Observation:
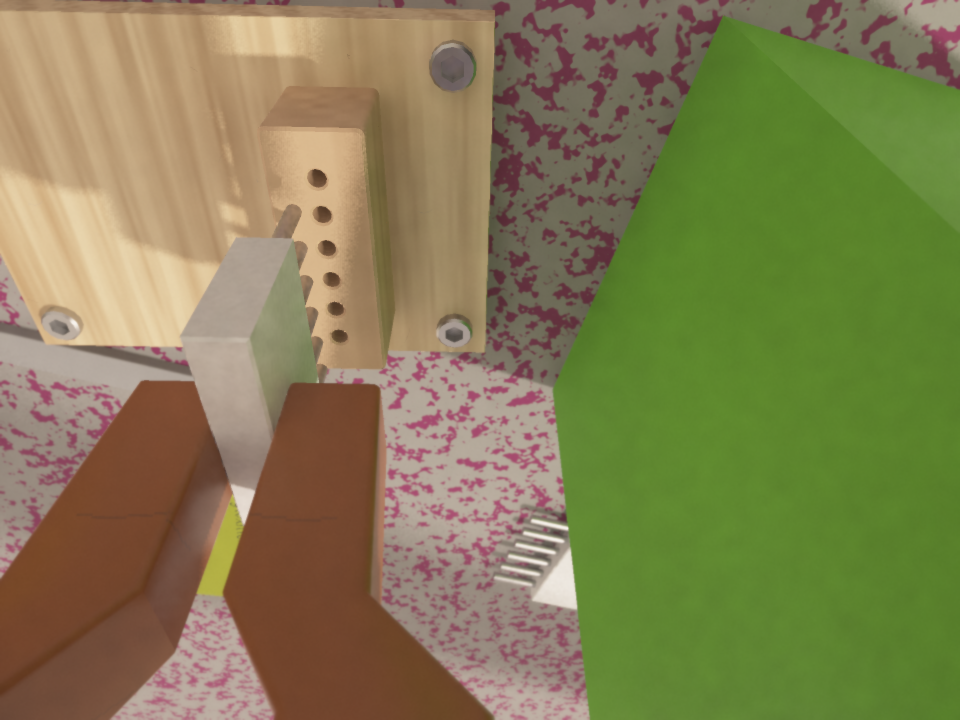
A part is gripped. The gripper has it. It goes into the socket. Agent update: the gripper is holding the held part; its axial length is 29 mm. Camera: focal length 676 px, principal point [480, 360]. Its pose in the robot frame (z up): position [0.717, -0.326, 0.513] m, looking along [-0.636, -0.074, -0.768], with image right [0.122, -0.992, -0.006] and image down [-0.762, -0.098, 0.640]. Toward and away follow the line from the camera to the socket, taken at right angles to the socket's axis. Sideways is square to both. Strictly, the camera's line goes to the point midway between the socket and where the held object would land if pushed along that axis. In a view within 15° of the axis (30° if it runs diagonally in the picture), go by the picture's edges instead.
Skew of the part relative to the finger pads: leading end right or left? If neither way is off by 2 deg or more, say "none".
none

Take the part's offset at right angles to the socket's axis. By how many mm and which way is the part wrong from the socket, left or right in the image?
1 mm left

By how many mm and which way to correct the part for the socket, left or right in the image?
1 mm right

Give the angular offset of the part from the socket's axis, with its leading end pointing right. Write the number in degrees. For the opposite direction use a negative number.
0

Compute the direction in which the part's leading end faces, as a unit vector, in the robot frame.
[0.00, 0.00, -1.00]

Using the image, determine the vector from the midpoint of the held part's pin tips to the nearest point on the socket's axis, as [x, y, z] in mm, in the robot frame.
[1.9, -1.8, 0.0]

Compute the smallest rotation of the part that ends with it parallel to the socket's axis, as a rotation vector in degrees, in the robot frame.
[0, 0, 0]

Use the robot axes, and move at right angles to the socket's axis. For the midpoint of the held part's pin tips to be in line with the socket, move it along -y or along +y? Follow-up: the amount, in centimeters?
-y, 0.2 cm

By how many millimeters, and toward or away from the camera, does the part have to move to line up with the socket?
2 mm toward the camera.
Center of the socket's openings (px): [328, 265]
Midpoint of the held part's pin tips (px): [308, 297]
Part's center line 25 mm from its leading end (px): [260, 431]
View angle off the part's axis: 37 deg
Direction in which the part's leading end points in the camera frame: [0.01, -0.64, 0.77]
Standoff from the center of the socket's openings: 0.5 cm
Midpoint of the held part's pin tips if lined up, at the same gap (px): [321, 286]
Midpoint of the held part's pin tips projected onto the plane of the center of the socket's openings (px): [316, 275]
